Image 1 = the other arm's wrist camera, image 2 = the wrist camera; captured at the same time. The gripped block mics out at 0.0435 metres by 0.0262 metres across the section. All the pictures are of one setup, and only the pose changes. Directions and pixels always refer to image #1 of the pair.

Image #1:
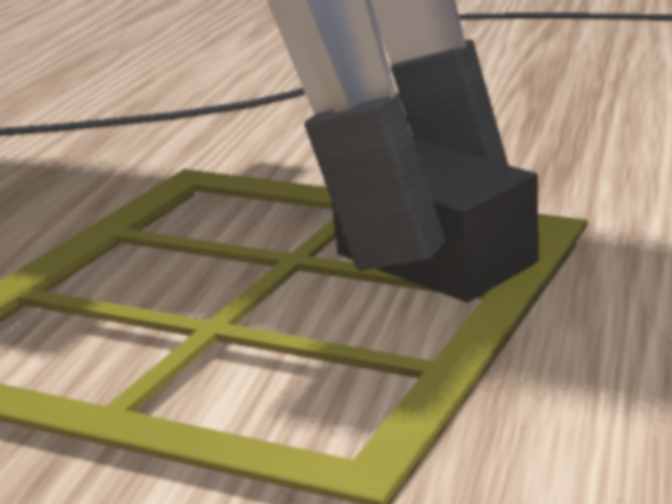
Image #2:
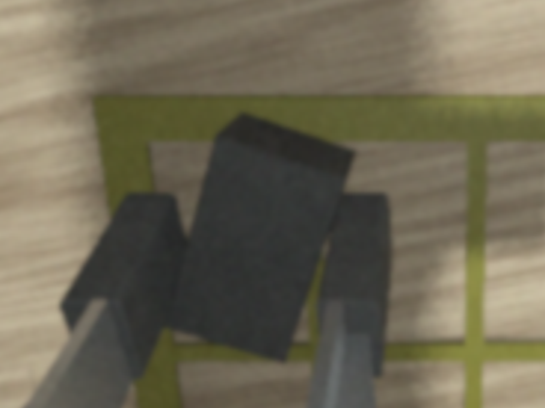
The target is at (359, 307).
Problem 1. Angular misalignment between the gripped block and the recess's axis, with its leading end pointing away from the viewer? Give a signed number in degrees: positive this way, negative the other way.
1

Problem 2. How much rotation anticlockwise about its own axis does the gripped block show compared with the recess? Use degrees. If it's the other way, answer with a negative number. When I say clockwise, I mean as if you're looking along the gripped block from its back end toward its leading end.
-20

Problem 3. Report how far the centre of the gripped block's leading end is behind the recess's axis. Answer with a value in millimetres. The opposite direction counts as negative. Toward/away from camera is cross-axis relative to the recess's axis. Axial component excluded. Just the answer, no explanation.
21.3
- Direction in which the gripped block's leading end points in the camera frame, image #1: [0.05, 0.83, 0.56]

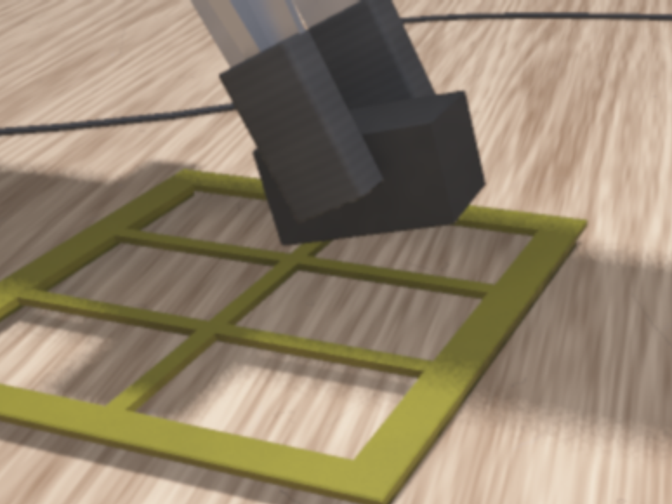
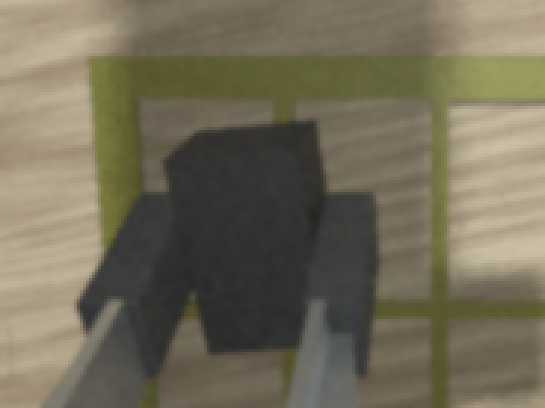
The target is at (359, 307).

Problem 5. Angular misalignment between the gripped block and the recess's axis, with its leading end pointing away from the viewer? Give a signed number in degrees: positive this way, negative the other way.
-7

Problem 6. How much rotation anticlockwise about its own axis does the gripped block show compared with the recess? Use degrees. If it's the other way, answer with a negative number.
5

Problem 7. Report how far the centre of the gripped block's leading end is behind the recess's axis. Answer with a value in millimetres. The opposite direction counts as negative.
17.2
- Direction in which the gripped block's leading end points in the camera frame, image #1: [0.23, 0.86, 0.45]

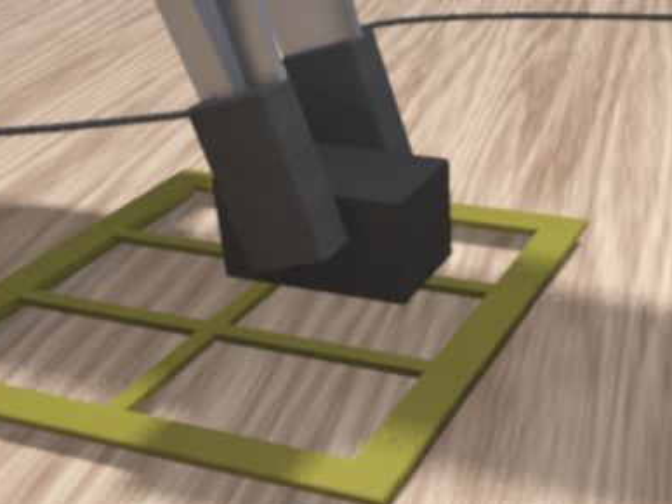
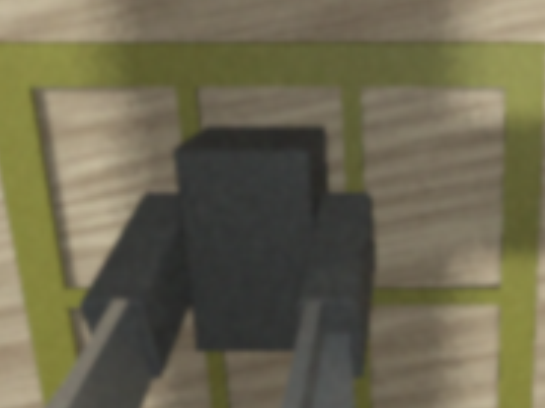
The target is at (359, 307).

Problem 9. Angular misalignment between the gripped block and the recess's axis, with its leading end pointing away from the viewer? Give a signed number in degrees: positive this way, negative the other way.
0

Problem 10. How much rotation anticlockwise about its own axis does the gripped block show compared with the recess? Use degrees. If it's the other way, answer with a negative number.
0
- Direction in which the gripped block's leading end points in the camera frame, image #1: [0.03, 0.84, 0.54]

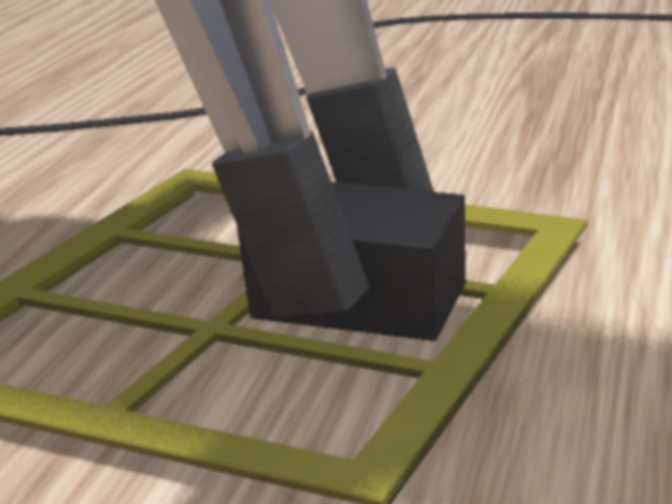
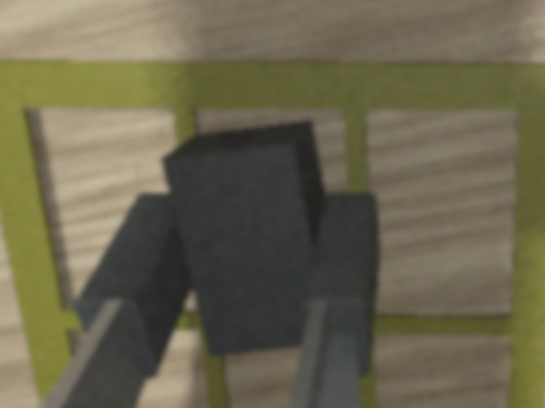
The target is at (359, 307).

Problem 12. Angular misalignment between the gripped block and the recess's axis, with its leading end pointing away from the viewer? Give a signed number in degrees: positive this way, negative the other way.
3

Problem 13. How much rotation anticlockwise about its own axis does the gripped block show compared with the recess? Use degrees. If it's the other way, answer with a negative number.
7

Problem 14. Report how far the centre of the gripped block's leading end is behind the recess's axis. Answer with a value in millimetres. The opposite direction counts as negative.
0.3
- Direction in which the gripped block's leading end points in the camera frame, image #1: [0.02, 0.81, 0.59]

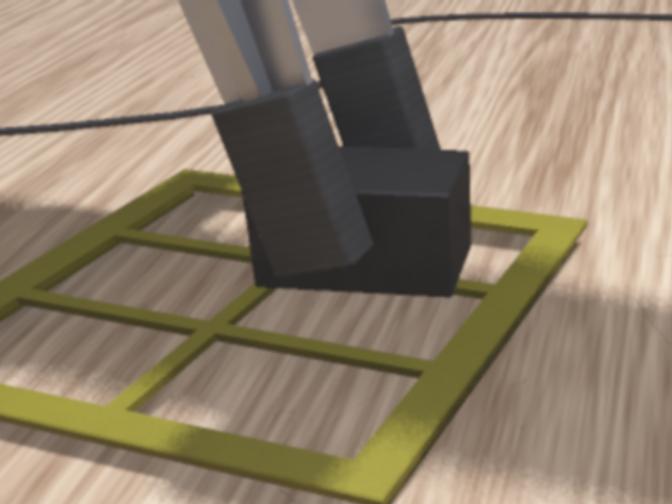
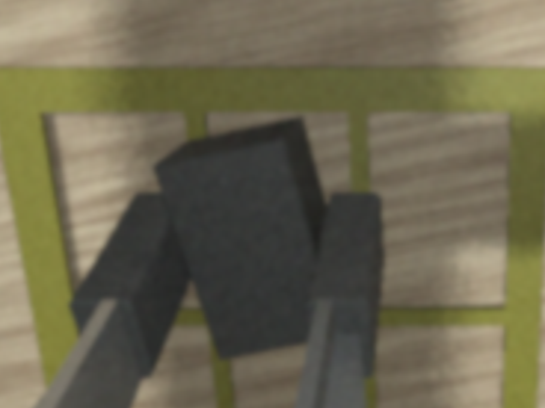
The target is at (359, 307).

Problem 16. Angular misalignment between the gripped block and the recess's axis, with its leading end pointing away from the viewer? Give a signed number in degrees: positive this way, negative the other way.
0

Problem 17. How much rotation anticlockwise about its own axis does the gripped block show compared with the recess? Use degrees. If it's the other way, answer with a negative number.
12

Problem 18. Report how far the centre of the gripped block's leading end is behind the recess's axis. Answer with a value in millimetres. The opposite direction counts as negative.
-1.2
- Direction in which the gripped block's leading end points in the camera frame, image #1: [0.03, 0.84, 0.55]
